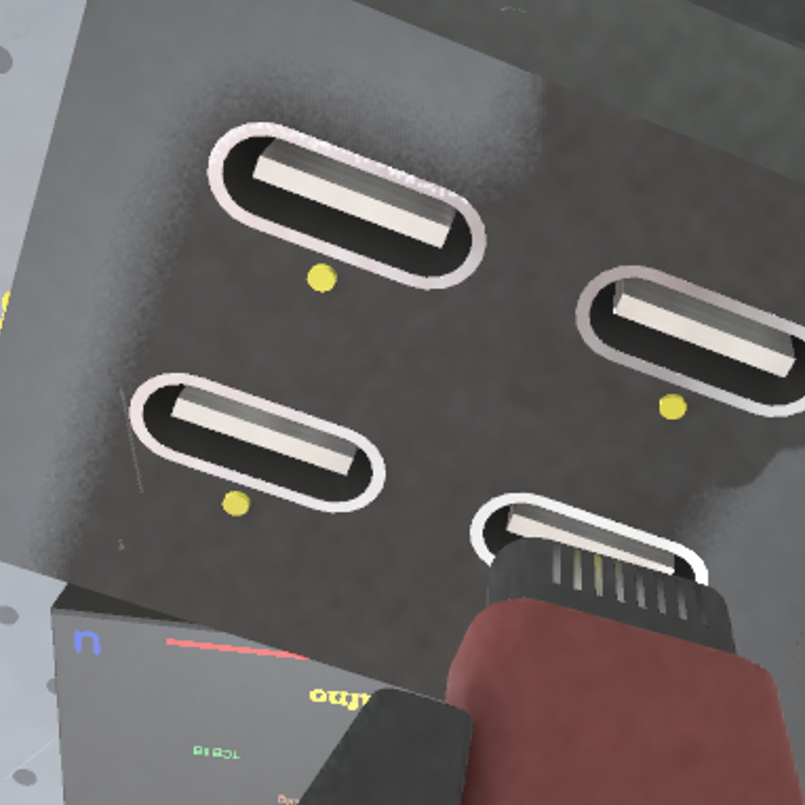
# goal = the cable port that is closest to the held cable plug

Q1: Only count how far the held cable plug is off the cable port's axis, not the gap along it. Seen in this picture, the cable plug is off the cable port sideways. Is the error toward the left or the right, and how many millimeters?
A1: Toward the right, 1.7 mm
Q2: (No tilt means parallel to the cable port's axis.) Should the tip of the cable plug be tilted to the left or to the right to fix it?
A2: The tip should be tilted to the right.
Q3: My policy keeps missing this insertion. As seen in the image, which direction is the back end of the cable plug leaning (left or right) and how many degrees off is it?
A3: Right, 5.2 degrees
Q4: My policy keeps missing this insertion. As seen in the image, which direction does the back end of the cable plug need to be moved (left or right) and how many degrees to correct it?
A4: Left, 5.2 degrees
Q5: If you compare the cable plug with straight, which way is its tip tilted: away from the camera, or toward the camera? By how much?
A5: Away from the camera, 4.0 degrees
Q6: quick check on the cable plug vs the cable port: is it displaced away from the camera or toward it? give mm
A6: toward the camera, 6.2 mm
